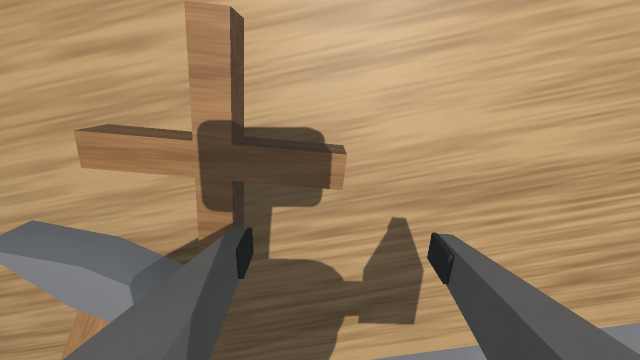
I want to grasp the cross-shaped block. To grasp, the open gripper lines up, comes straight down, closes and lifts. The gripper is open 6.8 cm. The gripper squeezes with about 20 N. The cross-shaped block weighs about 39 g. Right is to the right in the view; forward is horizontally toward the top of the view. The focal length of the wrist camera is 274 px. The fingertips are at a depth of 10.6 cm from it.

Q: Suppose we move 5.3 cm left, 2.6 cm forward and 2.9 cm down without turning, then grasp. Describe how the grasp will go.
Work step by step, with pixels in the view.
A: Open fingertips: (146, 156) and (296, 160)
Their height above the table: 0.9 cm
Way in: a finger hits the cross-shaped block at (134, 171).
Answer: A finger hits the cross-shaped block on the way in.

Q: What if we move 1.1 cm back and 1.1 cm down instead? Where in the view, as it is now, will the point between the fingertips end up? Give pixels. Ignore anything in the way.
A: (338, 250)

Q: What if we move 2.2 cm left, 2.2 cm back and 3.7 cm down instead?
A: (294, 240)
